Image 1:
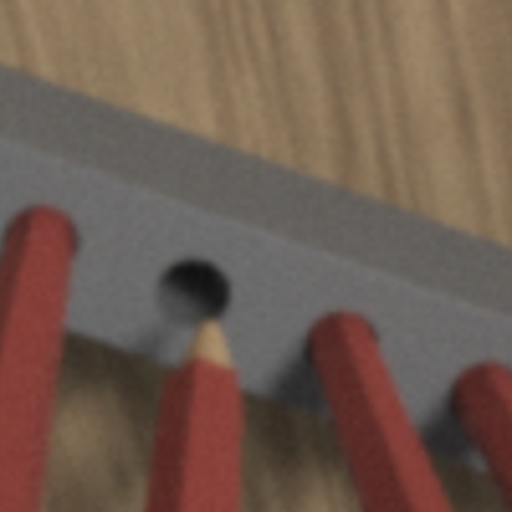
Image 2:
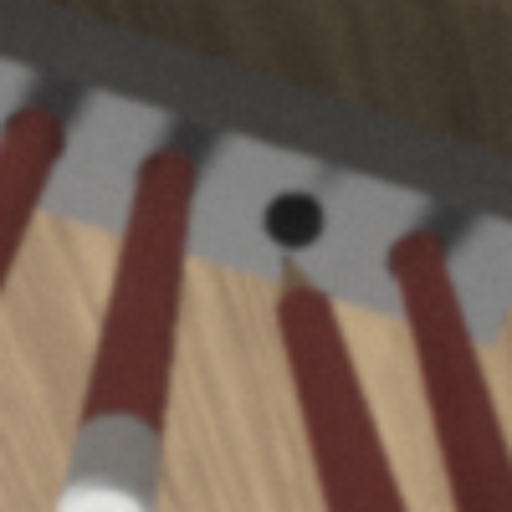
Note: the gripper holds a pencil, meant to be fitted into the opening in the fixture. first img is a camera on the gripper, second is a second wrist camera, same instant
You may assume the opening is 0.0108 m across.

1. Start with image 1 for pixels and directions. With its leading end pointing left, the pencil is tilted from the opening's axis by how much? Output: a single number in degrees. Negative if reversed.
-5

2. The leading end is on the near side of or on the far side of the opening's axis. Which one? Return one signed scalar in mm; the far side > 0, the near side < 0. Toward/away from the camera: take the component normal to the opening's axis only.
-2

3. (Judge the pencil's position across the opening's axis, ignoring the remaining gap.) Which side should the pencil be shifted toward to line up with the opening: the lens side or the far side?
the far side

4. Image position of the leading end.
[210, 313]

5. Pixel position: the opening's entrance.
[193, 293]

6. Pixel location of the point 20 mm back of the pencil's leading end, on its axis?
[204, 381]

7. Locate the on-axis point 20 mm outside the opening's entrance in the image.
[200, 353]

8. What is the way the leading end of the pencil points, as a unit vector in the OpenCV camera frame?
[0.09, -0.30, 0.95]

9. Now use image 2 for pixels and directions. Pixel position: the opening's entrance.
[294, 220]

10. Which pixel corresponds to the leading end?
[285, 256]

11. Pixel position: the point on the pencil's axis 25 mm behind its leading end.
[305, 319]

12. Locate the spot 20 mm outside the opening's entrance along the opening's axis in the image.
[297, 266]

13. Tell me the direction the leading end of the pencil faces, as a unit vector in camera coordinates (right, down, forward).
[-0.12, -0.49, 0.86]

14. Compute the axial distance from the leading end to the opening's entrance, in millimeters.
11

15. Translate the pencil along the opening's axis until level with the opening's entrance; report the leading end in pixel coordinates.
[284, 231]

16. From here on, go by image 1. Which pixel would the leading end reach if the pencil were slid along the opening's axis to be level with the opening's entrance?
[205, 281]
